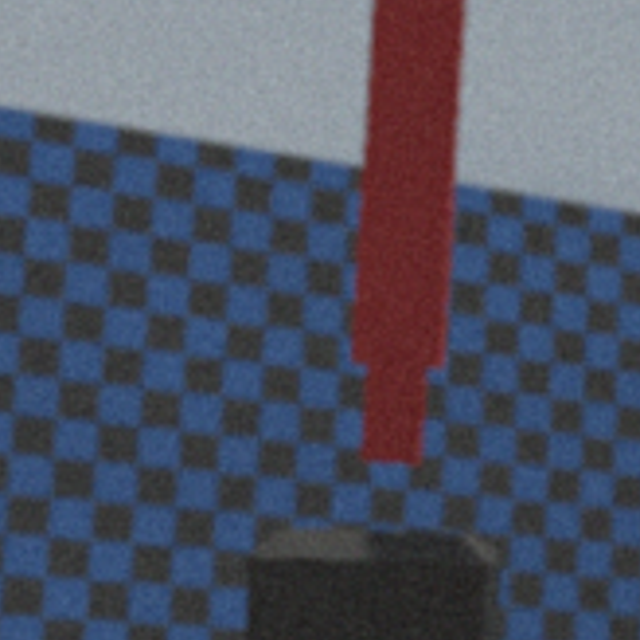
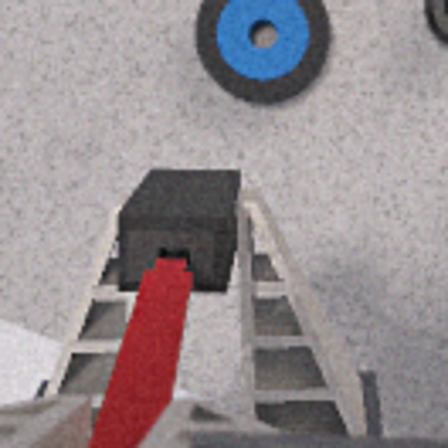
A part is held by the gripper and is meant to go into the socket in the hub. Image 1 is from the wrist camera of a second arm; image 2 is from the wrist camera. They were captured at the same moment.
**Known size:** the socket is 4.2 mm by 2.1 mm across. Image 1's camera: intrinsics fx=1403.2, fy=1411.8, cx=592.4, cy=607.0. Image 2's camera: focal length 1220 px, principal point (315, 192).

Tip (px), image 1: (391, 463)
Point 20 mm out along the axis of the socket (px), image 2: (157, 297)
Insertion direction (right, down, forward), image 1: [-0.03, 1.00, 0.06]

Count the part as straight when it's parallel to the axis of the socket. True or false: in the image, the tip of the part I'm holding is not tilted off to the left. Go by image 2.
False

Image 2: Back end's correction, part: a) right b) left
b
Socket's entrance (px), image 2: (174, 256)

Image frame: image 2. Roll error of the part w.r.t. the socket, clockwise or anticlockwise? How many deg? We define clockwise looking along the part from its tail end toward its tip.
Unclear from this view: probably between 22 degrees clockwise and 8 degrees anticlockwise. I'd look again from closer, or from another side.
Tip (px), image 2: (171, 264)
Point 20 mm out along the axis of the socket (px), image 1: (395, 217)
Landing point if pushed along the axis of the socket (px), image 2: (174, 256)
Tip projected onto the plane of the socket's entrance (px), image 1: (390, 531)
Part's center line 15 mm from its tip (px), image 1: (406, 227)
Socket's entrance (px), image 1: (389, 531)

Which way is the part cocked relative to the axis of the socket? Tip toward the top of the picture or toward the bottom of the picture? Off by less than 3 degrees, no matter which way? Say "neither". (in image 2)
neither

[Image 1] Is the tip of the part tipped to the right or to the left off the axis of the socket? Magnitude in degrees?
Left, 2 degrees
